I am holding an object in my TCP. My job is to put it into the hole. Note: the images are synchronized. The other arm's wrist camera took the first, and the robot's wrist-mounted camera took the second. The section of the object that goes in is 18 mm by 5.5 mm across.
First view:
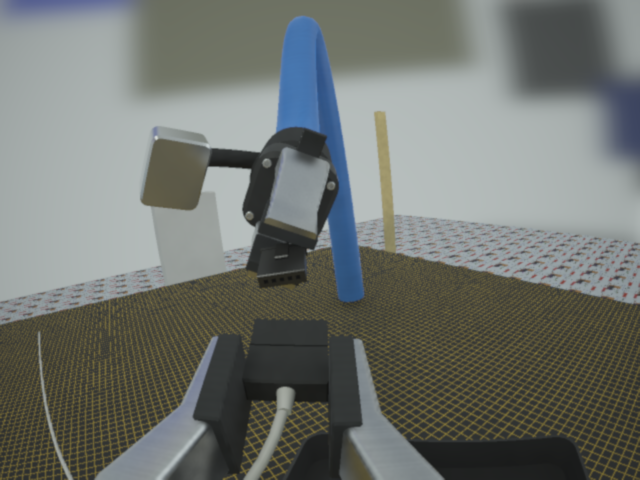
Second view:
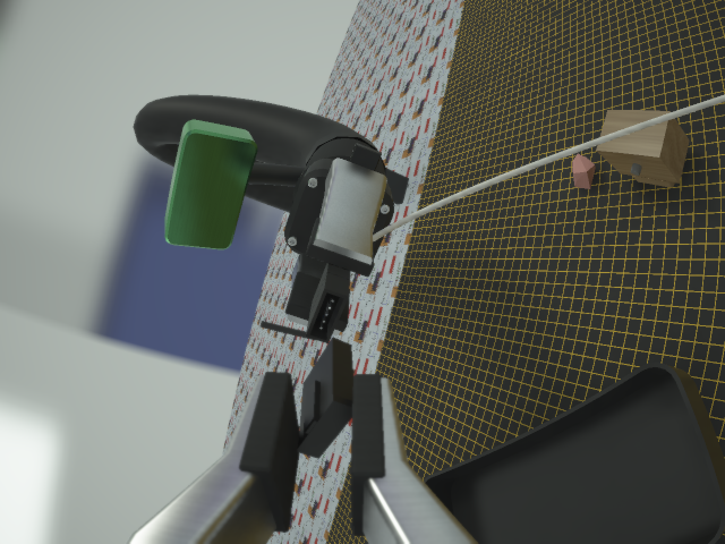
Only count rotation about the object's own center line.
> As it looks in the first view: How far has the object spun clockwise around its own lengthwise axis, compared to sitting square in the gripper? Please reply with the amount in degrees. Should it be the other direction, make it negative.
-29
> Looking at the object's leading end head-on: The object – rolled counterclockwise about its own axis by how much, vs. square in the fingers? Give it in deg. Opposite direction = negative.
29
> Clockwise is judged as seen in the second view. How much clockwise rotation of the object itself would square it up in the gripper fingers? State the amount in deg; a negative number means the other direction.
-29
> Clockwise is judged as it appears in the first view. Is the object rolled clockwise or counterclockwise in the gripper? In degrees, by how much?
29 degrees counterclockwise
